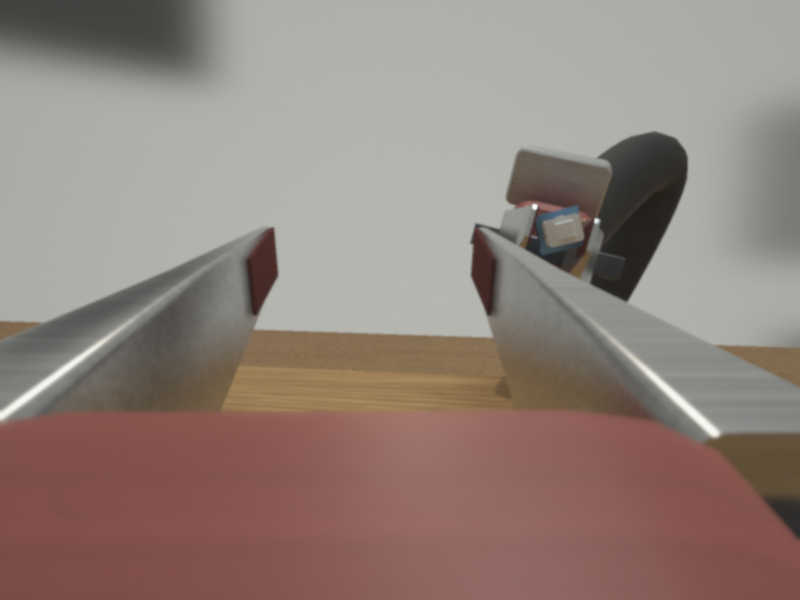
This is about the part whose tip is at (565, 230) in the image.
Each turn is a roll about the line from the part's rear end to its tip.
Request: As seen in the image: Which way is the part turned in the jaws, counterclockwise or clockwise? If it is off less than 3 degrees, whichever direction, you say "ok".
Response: counterclockwise
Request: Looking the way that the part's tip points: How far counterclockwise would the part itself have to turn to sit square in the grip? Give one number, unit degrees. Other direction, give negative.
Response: 27.9
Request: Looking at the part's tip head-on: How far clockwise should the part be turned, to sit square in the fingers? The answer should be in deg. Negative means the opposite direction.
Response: 27.9
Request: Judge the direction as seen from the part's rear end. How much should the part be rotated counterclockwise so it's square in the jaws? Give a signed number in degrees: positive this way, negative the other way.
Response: 27.9
